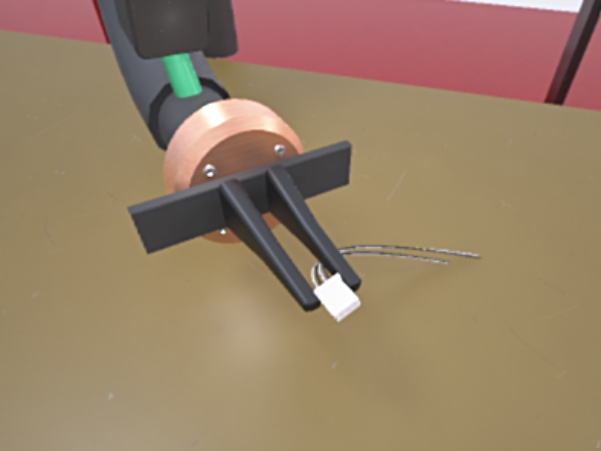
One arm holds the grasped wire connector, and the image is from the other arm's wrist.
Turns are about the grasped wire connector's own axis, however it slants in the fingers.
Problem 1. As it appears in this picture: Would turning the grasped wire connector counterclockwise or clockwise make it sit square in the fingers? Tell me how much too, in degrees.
clockwise, 18.7°
